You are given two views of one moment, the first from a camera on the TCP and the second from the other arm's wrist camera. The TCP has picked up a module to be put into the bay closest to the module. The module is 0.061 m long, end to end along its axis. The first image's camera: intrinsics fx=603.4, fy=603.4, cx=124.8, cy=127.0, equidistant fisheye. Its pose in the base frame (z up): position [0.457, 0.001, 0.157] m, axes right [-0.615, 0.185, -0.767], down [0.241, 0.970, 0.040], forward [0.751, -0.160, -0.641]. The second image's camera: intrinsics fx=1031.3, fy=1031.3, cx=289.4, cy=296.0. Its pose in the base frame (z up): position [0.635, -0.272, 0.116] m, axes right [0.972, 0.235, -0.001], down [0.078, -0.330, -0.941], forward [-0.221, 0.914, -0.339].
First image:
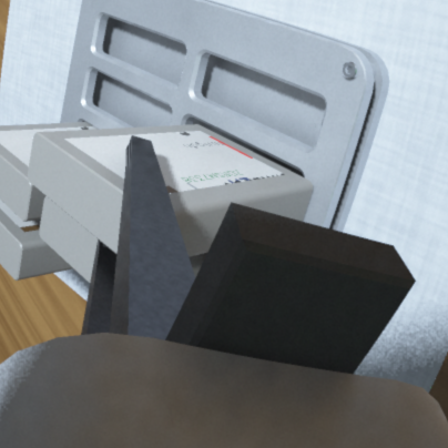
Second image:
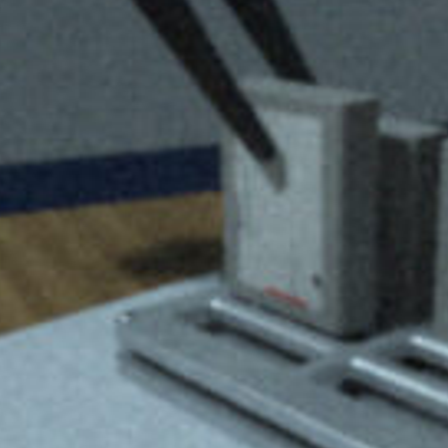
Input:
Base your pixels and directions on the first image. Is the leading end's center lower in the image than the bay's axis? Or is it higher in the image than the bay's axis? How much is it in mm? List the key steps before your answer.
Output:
Leading end at (244, 172), bay at (234, 165)
Gap along the axis ≈ 0.2 mm
Pushed straight in, it lands at (245, 172)
Its miss has a component of 8.9 px toward the bottom of the picture
Scale that way ≈ 3.28 px/mm
Offset = 8.9 / 3.28 = 2.7 mm
Final answer: 2.7 mm lower

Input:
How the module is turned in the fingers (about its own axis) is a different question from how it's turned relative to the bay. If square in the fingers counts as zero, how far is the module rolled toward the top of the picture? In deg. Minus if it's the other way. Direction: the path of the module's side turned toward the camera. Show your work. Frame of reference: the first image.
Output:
Across its leading end, its midline runs from (239, 192) to (250, 151)
Square in the fingers, that would run from (236, 191) to (253, 153)
So it's rolled about 8° toward the top of the picture
Final answer: 8

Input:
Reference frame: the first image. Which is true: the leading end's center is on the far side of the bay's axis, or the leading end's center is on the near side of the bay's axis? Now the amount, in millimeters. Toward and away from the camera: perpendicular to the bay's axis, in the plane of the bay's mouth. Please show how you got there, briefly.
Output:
The first image: leading end at (244, 172), bay at (234, 165)
The second image: leading end at (297, 306), bay at (307, 312)
Let g be the gap along the axis, d the offset away from the first image's camera, and s the offset downward in the first image
s ≈ 2.7 mm
In the first image it looks -3.0 mm out along the axis: 0.65 g + 0.76 d - 0.01 s = -3.0
In the second image it looks 1.5 mm out along the axis: 0.94 g - 0.11 d + 0.34 s = 1.5
Solving: g = 0.1 mm, d = -4.0 mm
Final answer: 4.0 mm to the near side

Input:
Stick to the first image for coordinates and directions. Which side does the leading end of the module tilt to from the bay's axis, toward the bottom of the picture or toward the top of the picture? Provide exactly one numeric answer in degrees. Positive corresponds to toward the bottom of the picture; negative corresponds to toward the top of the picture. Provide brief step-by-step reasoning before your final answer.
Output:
Leading end at (244, 172)
50 mm back along its center line: (116, 190)
If it were straight, that would be at (116, 191)
The difference has a component of 0.8 px toward the top of the picture
At about 4.08 px/mm, that's 0.8 / 4.08 = 0.2 mm
Its tail end leans asin(0.2 / 50) = 0° that way
Final answer: 0

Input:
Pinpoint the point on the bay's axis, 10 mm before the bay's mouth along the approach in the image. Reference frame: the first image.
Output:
(212, 167)

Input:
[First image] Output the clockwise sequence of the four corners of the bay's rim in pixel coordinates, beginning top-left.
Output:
(185, 114), (304, 174), (288, 222), (175, 157)

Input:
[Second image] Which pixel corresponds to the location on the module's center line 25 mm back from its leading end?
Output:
(296, 220)

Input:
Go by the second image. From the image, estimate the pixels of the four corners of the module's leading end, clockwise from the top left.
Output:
(225, 291), (260, 280), (375, 323), (339, 336)

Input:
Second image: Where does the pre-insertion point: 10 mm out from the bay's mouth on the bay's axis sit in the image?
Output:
(308, 278)

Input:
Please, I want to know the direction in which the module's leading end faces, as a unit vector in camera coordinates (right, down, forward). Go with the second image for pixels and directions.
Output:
[0.00, 0.94, 0.34]

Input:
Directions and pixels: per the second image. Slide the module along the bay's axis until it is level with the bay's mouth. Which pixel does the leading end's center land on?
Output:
(297, 307)

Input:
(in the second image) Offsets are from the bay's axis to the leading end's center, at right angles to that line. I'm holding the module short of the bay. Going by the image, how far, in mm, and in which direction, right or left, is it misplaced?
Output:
3.0 mm, left

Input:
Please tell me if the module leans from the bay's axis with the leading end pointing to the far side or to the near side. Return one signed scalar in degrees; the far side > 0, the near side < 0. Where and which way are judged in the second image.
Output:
0
